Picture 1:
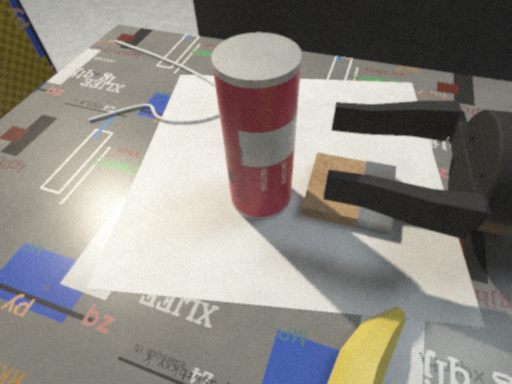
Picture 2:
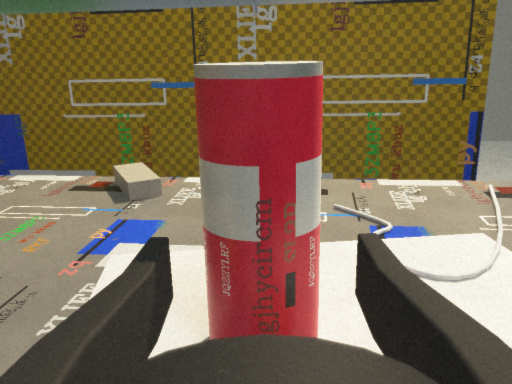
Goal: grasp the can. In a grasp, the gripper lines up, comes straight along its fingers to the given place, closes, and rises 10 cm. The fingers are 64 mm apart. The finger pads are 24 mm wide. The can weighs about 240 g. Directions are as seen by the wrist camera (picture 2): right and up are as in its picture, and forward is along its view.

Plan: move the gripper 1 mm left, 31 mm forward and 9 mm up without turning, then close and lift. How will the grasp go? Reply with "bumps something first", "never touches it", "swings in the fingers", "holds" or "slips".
slips
